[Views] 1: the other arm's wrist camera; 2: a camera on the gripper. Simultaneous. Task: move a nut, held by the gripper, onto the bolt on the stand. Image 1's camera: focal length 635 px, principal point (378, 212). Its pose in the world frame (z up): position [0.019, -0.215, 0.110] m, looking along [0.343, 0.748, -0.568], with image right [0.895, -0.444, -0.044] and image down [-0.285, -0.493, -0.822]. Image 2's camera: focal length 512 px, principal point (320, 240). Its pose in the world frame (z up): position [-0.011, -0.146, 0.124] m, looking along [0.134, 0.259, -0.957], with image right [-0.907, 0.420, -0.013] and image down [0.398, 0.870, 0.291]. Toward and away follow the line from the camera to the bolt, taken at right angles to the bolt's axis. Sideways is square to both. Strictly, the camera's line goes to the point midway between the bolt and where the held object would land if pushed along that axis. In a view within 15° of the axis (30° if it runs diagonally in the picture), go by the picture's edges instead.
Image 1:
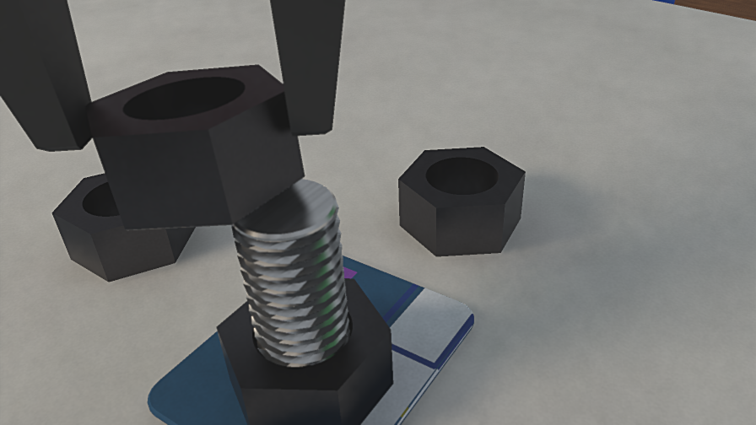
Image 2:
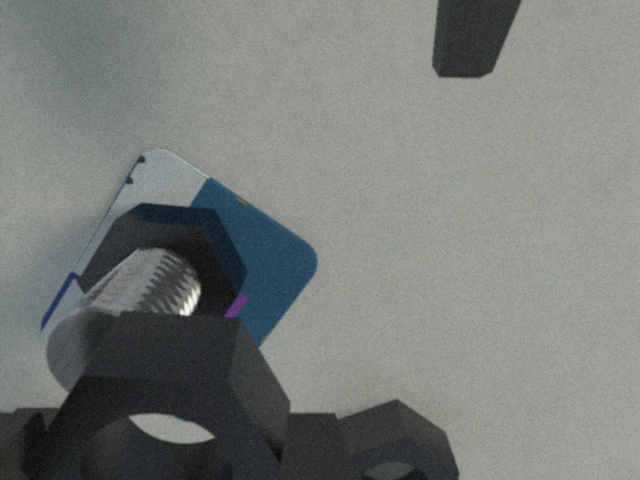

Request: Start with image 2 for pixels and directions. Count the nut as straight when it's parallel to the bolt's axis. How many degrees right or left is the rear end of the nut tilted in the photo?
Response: 5° right.
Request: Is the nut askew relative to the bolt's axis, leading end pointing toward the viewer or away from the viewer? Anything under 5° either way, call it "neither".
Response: neither
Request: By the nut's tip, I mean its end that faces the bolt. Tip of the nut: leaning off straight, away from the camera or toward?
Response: Toward
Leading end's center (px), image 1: (208, 183)
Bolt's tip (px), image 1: (283, 204)
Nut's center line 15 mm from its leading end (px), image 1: (187, 107)
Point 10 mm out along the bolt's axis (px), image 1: (276, 156)
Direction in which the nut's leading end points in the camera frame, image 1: [0.10, 0.86, 0.50]
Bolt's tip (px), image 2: (99, 359)
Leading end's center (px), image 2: (182, 395)
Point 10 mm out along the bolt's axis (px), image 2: (71, 393)
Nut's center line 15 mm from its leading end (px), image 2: (161, 463)
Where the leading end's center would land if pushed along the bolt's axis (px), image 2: (185, 388)
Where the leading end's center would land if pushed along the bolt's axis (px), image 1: (210, 192)
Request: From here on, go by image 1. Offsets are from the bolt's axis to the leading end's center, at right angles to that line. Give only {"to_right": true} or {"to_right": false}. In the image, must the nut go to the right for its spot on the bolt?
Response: {"to_right": true}
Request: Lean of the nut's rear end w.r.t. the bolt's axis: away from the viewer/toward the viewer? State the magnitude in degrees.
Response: Away, 5°
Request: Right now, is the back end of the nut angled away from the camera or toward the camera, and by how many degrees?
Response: Away from the camera, 5 degrees
